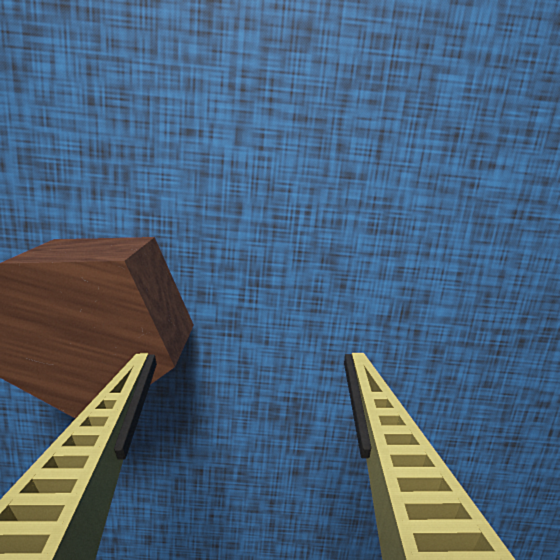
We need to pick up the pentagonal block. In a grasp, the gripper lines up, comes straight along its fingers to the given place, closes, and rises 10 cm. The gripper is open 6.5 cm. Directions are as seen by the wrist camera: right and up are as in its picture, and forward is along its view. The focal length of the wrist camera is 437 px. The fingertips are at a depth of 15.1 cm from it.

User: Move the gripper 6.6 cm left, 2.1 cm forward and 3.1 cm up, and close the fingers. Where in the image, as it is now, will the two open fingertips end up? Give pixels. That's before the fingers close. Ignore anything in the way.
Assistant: [3, 270] and [169, 269]

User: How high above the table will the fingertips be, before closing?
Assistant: 2.4 cm

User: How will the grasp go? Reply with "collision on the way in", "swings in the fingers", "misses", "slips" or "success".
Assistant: success

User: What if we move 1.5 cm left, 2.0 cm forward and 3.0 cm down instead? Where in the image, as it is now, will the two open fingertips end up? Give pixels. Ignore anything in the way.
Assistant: [133, 426] and [299, 426]
